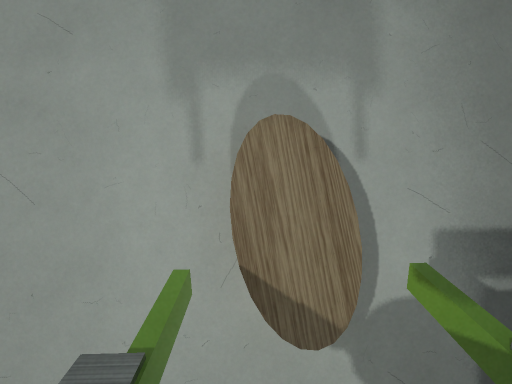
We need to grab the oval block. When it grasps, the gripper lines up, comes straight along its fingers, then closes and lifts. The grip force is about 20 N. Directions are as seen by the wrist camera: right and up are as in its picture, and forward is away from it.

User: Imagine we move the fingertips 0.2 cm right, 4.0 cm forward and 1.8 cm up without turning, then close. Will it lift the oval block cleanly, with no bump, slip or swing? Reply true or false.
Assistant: true
